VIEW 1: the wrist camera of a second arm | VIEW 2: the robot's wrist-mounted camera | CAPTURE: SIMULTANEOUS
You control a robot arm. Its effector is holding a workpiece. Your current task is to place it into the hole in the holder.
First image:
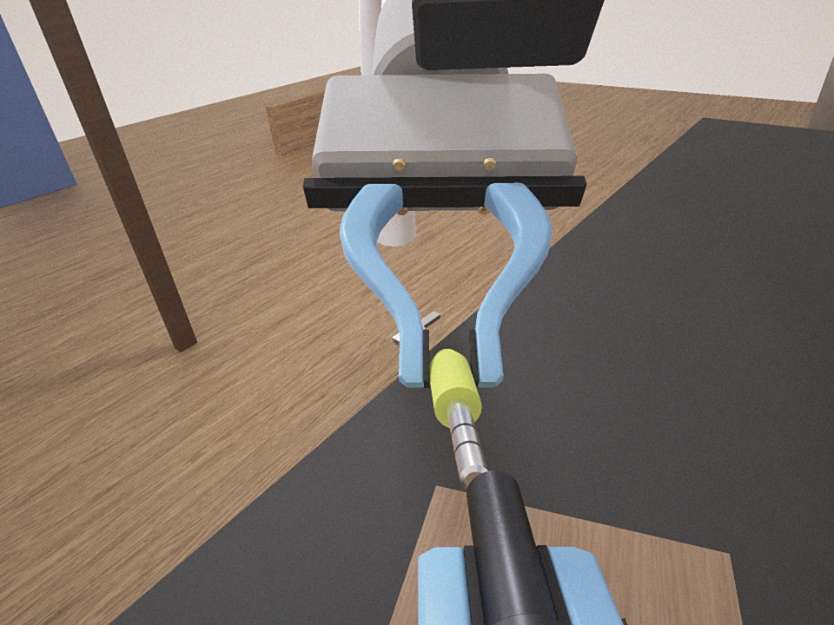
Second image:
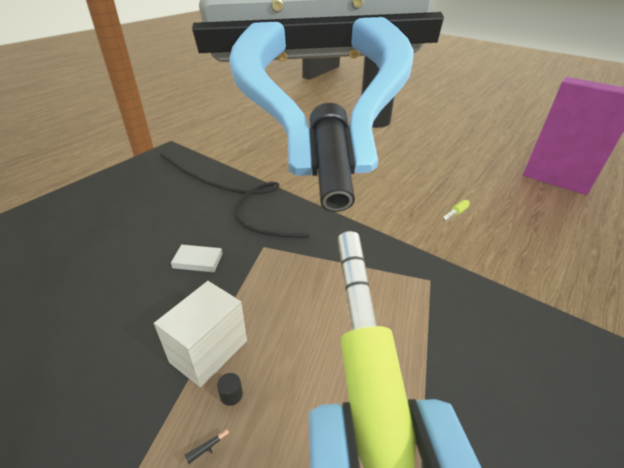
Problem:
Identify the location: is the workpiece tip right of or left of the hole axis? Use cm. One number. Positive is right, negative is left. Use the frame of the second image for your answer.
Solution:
+0.18
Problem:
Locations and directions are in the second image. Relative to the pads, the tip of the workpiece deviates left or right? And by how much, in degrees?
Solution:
3 deg left
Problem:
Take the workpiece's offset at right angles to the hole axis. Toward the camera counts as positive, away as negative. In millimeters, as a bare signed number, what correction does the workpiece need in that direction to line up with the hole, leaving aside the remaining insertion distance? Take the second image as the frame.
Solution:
4.6
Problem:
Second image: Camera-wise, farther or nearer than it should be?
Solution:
Farther
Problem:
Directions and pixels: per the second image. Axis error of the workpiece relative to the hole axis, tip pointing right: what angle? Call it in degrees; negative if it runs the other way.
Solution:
-3
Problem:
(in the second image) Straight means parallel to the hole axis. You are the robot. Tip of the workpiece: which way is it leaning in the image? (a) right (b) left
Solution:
b
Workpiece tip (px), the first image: (475, 480)
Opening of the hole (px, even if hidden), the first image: (493, 493)
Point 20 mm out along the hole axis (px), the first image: (480, 434)
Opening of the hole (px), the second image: (337, 201)
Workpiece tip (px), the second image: (347, 235)
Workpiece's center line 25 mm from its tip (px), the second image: (362, 317)
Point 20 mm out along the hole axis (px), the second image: (344, 259)
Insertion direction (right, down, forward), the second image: [-0.05, -0.82, 0.57]
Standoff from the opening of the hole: 0.94 cm
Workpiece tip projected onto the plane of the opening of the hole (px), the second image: (344, 210)
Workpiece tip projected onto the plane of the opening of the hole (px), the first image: (480, 511)
